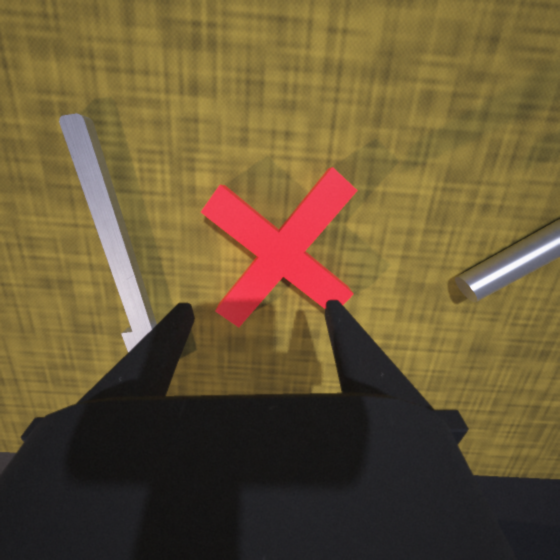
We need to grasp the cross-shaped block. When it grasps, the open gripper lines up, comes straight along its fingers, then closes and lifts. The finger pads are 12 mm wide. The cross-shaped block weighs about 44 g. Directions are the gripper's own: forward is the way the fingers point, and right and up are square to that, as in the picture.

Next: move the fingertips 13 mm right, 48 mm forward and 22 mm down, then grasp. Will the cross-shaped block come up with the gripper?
No.

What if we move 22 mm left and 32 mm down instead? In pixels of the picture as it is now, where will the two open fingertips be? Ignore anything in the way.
(162, 359) and (278, 356)

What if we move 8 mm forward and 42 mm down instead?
(210, 359) and (317, 357)

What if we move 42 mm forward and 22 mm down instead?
(217, 294) and (312, 292)
